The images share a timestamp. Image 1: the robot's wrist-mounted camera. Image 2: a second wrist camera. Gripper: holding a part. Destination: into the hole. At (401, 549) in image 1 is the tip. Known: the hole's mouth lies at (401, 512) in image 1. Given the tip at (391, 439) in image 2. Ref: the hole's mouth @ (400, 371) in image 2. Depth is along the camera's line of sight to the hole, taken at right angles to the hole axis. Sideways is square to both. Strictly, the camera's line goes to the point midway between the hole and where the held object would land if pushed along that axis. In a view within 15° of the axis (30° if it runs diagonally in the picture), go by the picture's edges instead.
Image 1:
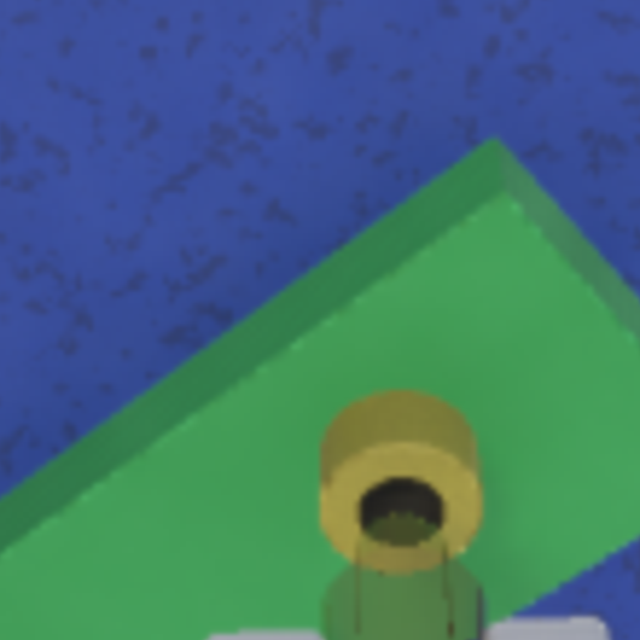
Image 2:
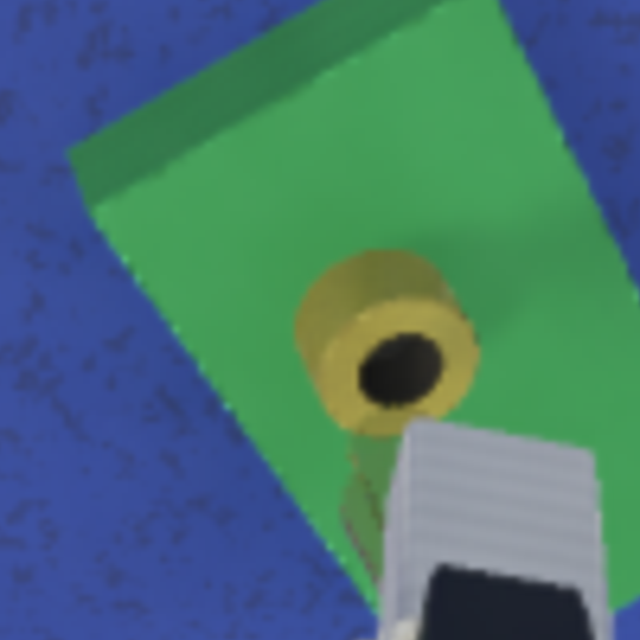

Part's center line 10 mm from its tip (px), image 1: (404, 628)
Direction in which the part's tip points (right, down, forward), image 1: [-0.03, -0.54, 0.84]
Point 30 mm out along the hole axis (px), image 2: (514, 584)
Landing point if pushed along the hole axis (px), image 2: (357, 372)
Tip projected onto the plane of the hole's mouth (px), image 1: (398, 477)

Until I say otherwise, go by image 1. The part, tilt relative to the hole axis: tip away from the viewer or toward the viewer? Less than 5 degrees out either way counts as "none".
none

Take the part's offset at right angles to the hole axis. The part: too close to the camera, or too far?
Too close

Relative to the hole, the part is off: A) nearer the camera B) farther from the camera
A

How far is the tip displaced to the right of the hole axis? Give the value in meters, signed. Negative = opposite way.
0.000
